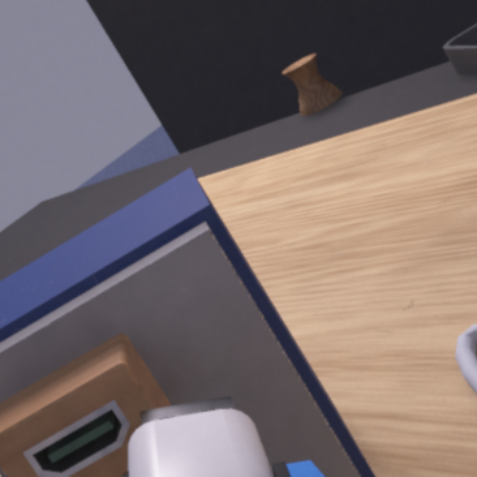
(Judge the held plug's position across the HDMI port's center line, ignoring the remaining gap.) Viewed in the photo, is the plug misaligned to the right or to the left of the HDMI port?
Right
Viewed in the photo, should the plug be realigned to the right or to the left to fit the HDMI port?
Left
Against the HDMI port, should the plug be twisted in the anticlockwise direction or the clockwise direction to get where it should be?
anticlockwise
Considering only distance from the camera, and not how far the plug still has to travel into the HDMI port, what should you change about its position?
Move it farther from the camera
